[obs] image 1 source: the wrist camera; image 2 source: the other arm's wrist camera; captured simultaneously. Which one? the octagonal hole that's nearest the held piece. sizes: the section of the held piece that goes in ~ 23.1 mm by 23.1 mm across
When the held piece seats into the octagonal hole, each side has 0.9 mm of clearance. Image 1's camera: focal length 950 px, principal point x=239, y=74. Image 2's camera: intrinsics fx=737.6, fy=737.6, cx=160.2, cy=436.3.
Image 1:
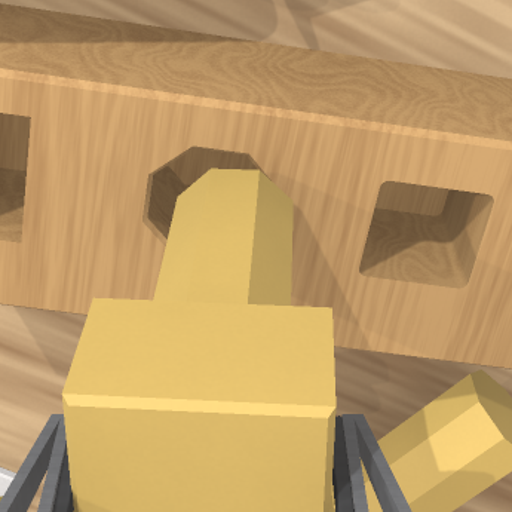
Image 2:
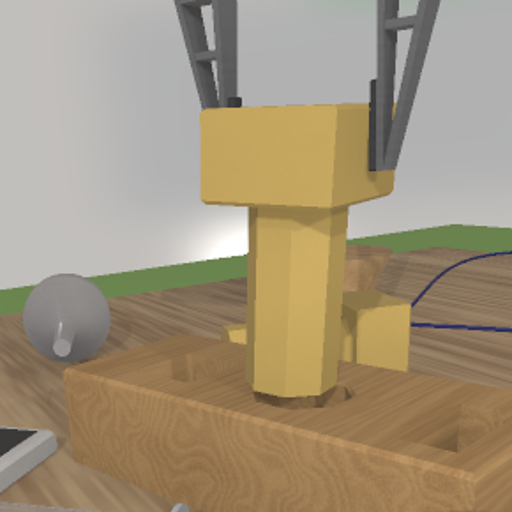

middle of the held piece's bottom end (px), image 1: x=235, y=219

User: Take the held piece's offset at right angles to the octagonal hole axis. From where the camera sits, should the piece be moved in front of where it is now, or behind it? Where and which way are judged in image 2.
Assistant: in front

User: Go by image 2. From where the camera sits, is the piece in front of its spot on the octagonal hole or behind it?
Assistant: behind

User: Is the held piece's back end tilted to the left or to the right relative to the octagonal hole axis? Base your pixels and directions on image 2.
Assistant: right

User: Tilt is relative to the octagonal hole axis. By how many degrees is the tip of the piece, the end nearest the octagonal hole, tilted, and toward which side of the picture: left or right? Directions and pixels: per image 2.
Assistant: 3.0° to the left
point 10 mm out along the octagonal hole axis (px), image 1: x=209, y=235
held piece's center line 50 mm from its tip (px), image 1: x=212, y=398
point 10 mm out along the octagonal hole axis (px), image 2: x=302, y=356
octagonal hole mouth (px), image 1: x=211, y=207
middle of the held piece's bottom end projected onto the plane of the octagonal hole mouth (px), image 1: x=235, y=214
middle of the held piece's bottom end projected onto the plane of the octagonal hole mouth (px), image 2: x=290, y=388
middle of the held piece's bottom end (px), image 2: x=290, y=381

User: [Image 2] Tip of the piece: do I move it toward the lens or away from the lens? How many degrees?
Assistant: Toward the lens, 2.3°
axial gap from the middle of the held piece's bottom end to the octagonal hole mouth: 1.9 mm
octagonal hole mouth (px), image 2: x=303, y=392

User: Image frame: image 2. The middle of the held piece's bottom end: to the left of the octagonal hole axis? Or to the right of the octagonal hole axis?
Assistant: left
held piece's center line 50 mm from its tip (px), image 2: x=298, y=192
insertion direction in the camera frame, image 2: [0.08, 0.93, 0.36]
